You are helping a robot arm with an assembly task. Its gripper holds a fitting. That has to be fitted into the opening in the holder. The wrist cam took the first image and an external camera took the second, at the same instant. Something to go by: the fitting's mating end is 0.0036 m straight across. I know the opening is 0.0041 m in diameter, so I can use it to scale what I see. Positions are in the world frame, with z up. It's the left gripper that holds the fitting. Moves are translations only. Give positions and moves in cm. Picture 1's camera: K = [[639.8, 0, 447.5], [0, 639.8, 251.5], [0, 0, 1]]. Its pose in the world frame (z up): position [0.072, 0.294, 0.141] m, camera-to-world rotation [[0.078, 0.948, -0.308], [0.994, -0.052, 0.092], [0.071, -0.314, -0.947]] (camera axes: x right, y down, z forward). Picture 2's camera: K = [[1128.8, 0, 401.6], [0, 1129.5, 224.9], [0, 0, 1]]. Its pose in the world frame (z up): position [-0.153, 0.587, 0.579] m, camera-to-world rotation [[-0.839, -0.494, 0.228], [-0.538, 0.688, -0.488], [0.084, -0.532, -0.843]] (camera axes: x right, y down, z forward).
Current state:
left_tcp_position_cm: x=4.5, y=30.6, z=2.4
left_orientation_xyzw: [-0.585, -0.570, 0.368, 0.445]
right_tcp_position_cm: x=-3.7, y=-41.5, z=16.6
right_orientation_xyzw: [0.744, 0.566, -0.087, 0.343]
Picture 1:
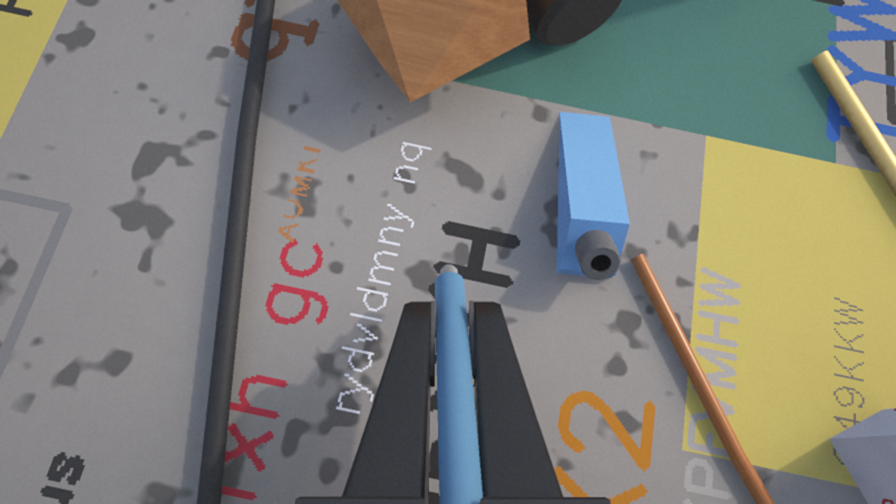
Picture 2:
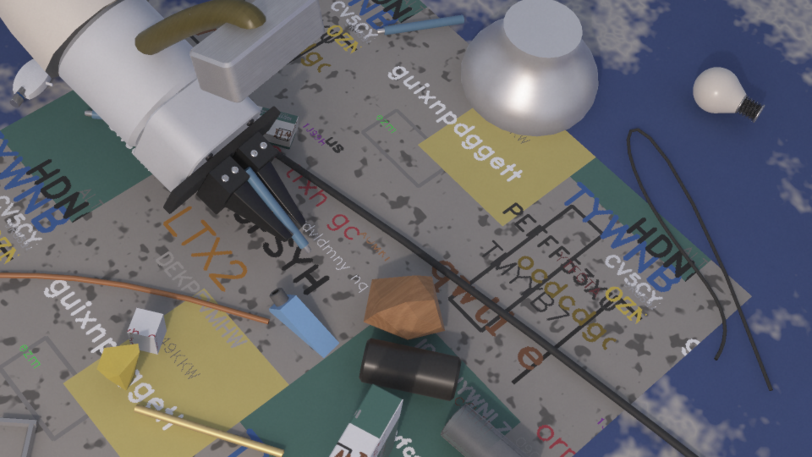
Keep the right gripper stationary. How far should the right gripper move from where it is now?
x=0.0, y=0.0, z=0.0

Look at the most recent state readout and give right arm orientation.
[0.744, 0.566, -0.087, 0.343]
